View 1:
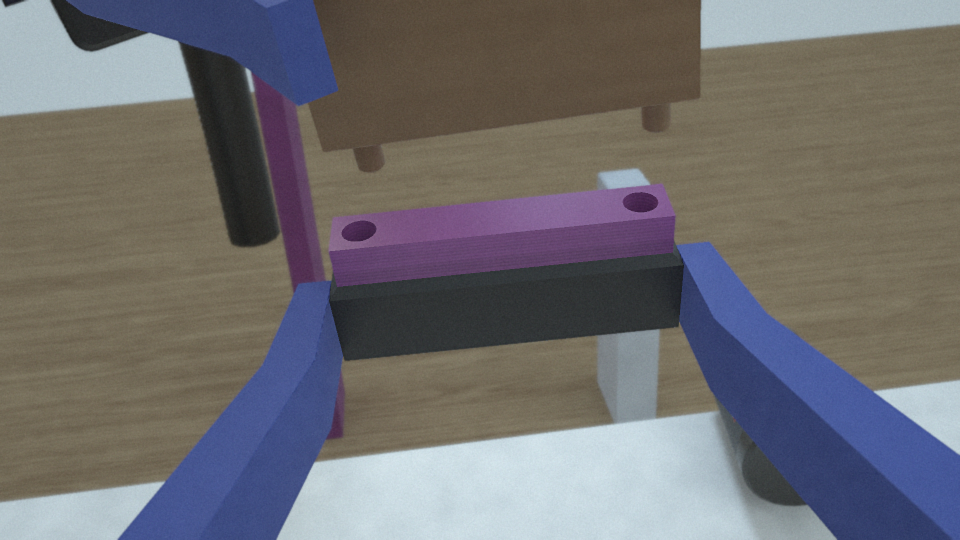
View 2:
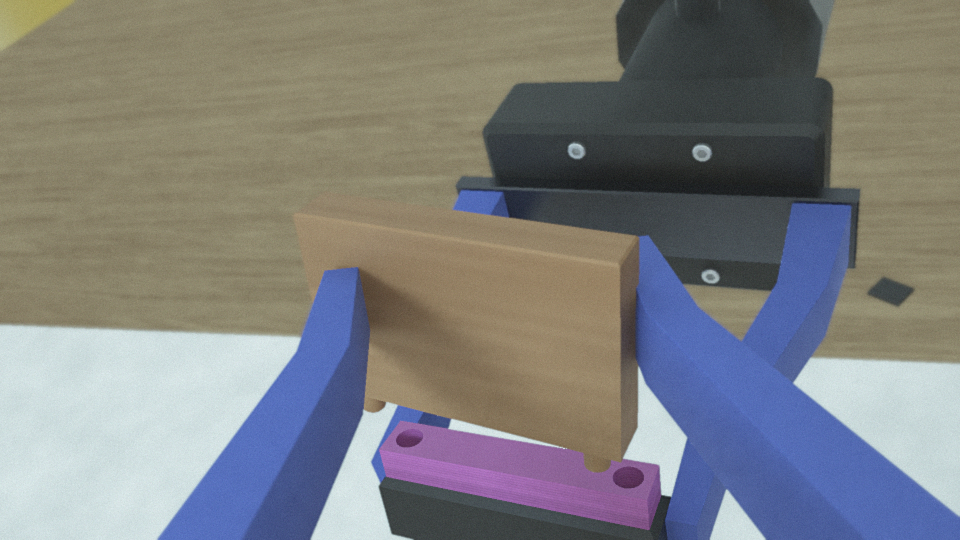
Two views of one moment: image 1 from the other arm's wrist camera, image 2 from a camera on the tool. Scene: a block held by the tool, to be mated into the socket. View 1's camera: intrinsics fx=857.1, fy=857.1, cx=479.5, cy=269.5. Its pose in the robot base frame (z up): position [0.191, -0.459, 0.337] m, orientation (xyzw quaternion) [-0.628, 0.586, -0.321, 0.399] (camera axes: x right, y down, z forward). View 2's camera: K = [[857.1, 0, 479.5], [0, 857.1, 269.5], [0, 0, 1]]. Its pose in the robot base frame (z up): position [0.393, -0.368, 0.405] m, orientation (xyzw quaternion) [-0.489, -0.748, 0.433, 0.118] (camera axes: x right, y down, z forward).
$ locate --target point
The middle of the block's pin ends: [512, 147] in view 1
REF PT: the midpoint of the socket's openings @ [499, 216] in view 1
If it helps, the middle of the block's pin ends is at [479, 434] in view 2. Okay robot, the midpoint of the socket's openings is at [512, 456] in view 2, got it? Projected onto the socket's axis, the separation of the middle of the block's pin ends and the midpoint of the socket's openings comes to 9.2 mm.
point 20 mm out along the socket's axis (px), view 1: [490, 104]
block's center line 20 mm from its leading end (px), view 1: [494, 27]
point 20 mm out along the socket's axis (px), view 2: [497, 371]
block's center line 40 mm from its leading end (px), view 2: [457, 241]
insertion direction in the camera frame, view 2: [0.15, 0.87, 0.48]
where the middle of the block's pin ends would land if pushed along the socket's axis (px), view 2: [486, 472]
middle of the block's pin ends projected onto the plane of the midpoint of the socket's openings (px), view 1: [515, 195]
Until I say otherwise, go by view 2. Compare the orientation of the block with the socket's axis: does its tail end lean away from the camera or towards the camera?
towards
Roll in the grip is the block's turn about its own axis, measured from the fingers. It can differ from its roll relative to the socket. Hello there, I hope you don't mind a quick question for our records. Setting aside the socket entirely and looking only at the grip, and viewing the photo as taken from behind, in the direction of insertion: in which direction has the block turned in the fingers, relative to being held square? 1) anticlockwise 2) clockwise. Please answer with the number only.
2
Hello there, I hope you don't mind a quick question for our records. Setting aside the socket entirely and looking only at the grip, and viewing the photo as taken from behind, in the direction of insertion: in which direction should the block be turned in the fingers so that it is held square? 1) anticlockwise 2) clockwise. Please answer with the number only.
1
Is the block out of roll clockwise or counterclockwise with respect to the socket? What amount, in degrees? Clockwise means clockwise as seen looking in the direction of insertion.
clockwise, 3 degrees
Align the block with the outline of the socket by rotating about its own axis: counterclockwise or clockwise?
counterclockwise
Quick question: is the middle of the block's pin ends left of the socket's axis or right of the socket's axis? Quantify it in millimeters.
left, 5.3 mm
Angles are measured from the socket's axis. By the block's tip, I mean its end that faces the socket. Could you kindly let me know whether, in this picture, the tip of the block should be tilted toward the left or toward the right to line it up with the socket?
The tip should be tilted toward the right.
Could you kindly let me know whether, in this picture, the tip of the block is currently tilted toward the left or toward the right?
The tip is tilted toward the left.
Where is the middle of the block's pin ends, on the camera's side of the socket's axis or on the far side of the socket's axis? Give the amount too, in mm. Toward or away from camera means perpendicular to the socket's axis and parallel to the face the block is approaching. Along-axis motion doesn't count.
camera's side, 3.1 mm
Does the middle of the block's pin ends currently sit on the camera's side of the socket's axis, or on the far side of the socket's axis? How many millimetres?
camera's side, 3.1 mm
